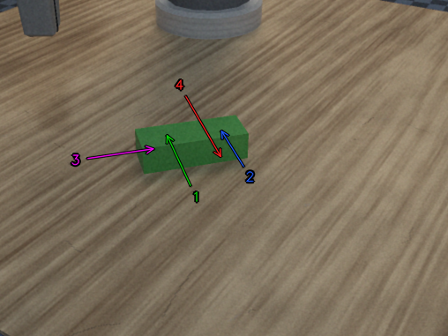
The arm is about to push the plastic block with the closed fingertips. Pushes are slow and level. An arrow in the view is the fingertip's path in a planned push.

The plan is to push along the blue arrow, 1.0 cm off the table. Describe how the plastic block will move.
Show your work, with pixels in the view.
The push goes from (243, 166) to (221, 131).
In the view, it goes mostly up.
The center of mass is at (191, 143).
The push's line passes right of the center of mass.
Pushing up, right of the center of mass, turns it counterclockwise.
Answer: It slides, and turns counterclockwise by about 40° (seen from above).
